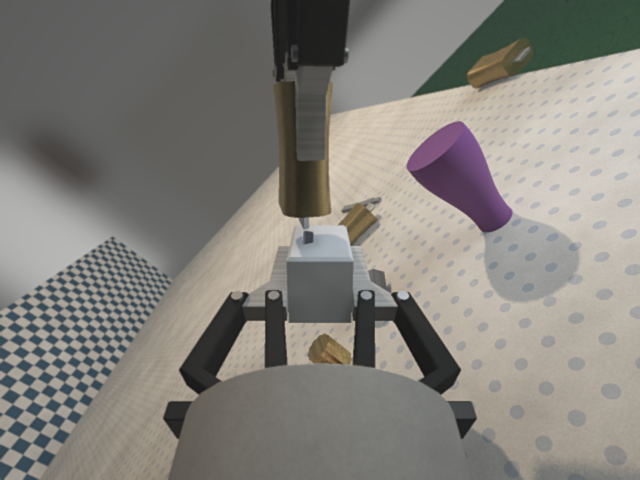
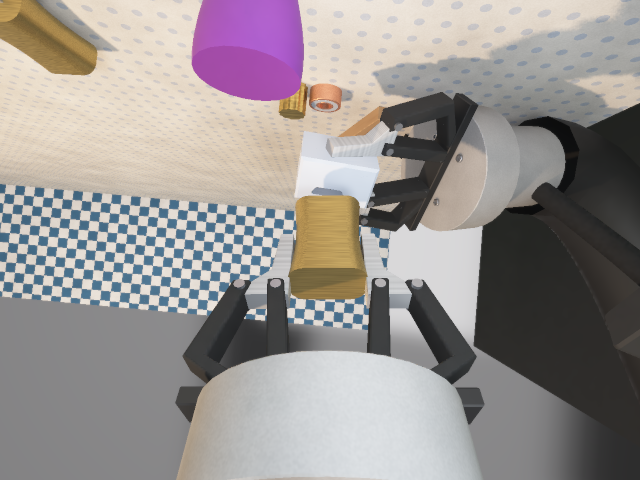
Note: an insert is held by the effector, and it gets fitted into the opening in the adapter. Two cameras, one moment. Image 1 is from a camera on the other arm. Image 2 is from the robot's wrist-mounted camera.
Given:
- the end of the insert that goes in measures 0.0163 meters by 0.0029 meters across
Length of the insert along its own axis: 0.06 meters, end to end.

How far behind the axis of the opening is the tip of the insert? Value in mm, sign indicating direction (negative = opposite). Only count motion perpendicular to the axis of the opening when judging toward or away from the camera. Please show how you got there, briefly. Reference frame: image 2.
Image 2: leading end at (327, 202), opening at (327, 192)
Image 1: leading end at (303, 224), opening at (307, 236)
Let g be the gap along the axis, d the offset away from image 2's camera, and s the offset to the right in image 2
s ≈ -0.3 mm
In image 2 it looks 5.1 mm out along the axis: 0.58 g + 0.82 d = 5.1
In image 1 it looks 6.0 mm out along the axis: 0.94 g - 0.06 d - 0.34 s = 6.0
Solving: g = 6.4 mm, d = 1.7 mm
=> 1.7

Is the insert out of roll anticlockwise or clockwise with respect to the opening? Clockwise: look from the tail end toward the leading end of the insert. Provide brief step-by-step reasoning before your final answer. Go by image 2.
Across its leading end, its midline runs from (314, 202) to (340, 201)
Matched to the opening, that would run from (314, 199) to (340, 204)
So it's rolled about 12° anticlockwise
=> anticlockwise

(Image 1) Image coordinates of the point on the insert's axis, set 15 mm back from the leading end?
(303, 192)

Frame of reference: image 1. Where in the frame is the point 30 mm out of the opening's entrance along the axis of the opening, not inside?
(306, 173)

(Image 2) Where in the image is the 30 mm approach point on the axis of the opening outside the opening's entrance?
(328, 227)

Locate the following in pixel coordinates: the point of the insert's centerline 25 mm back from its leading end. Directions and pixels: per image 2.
(327, 231)

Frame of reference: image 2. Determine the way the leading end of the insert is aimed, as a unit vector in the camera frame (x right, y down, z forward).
[0.01, -0.68, 0.73]

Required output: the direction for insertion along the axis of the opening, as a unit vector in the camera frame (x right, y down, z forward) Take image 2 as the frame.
[0.01, -0.68, 0.73]

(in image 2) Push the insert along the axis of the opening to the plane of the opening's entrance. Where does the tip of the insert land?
(327, 195)

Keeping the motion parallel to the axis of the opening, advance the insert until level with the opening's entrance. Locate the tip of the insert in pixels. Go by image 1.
(304, 236)
